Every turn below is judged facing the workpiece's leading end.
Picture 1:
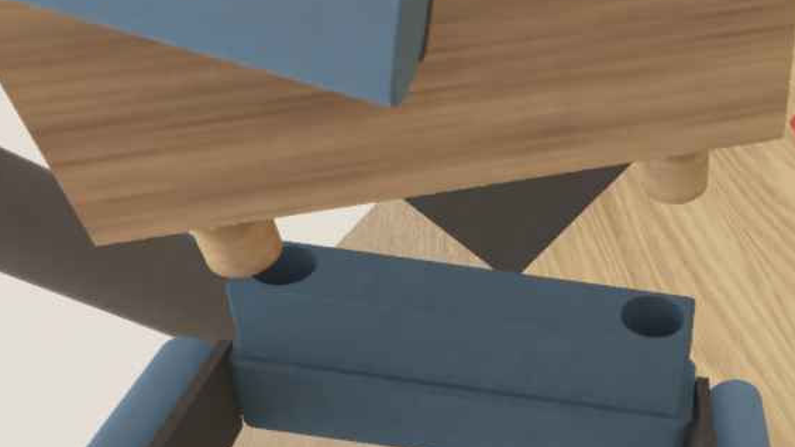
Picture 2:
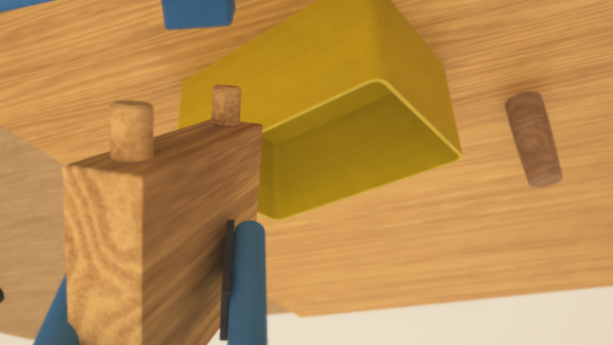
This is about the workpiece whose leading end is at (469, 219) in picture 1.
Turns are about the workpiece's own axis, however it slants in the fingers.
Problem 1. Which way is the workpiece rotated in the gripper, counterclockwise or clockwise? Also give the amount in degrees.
Clockwise, 19 deg
